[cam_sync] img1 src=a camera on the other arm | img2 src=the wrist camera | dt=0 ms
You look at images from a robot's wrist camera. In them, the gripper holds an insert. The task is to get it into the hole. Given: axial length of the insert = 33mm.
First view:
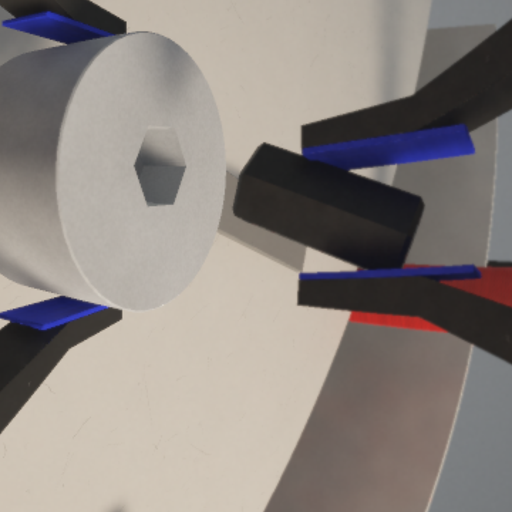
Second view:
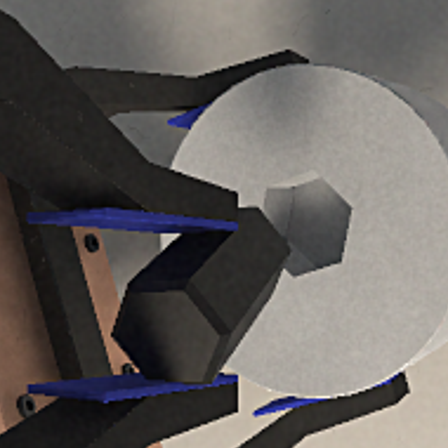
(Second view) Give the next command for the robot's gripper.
Tilt the insert's rear end 17 degrees toward the top of the picture and 8 degrees to the far side, pivoting on its tip. Twist it 15 degrees counterclockwise, as seen from its rear end. Shift the insert 0.3 cm toward the top of the picture and 0.1 cm to the near side. Then slide it straight in.
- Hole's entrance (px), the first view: [161, 166]
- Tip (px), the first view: [250, 181]
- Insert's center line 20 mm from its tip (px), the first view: [345, 217]
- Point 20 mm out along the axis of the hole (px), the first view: [243, 167]
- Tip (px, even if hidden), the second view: [241, 250]
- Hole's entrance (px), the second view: [303, 224]
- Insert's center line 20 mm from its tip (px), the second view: [200, 298]
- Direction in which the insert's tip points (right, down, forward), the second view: [0.33, -0.34, 0.88]
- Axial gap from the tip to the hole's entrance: 2.2 cm
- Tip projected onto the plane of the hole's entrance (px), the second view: [299, 241]
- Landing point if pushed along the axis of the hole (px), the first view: [156, 178]

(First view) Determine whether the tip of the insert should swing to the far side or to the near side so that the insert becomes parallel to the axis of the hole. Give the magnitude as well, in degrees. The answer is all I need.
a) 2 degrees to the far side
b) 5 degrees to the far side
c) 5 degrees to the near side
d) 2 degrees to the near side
b

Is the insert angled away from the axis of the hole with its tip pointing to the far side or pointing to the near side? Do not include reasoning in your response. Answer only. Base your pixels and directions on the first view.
Near side
